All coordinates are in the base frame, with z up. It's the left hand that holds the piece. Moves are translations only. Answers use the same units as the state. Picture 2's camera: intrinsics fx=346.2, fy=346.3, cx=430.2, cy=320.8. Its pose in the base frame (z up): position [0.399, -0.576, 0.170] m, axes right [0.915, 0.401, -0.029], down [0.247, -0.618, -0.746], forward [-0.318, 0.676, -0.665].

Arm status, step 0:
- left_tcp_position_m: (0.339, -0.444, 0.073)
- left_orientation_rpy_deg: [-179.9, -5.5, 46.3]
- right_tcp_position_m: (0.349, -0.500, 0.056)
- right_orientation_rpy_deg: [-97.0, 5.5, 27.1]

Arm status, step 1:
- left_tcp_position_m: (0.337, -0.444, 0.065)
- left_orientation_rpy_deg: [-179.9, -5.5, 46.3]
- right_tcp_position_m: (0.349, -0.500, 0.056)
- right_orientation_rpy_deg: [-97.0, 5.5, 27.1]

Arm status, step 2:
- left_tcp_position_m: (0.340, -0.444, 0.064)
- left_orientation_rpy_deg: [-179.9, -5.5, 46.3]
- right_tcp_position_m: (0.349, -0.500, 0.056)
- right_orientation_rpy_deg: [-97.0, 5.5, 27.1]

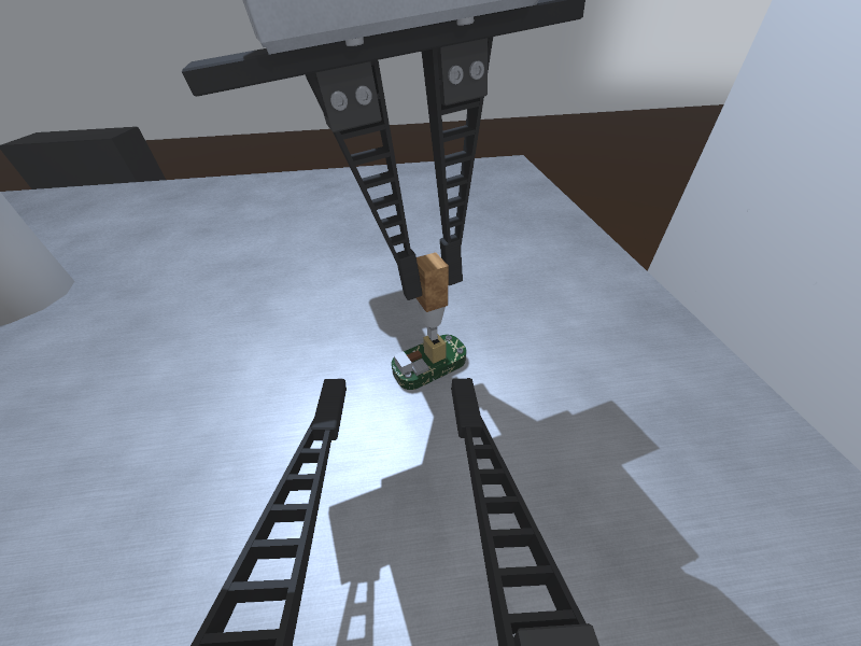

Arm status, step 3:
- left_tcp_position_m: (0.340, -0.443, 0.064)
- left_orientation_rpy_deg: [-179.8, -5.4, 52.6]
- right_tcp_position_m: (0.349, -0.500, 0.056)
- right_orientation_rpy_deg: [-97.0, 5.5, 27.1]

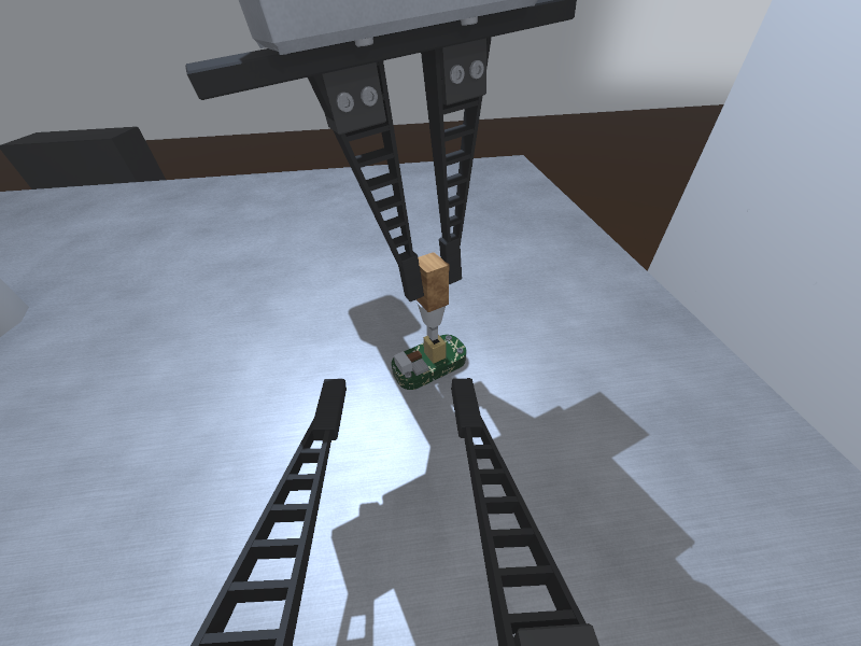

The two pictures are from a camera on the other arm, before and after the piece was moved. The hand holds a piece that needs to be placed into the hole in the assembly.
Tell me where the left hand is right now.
(0.340, -0.443, 0.064)
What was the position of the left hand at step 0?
(0.339, -0.444, 0.073)
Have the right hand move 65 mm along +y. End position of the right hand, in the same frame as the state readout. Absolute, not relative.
(0.349, -0.435, 0.056)
